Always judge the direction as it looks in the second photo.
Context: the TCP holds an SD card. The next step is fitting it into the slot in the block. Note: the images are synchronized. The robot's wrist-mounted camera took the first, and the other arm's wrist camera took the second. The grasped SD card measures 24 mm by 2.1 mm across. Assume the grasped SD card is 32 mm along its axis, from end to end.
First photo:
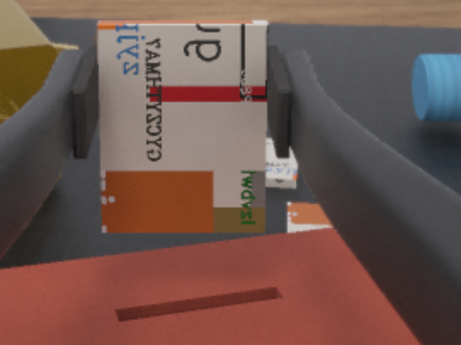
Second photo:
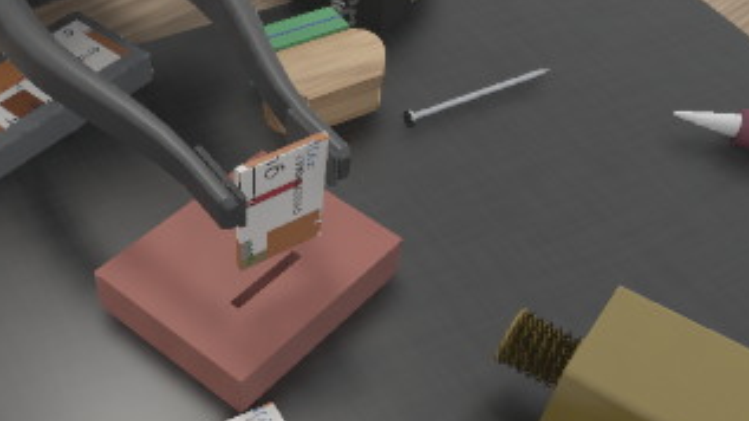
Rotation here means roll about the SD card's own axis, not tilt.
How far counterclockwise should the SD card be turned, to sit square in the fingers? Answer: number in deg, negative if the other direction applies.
0

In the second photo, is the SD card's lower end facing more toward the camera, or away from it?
away
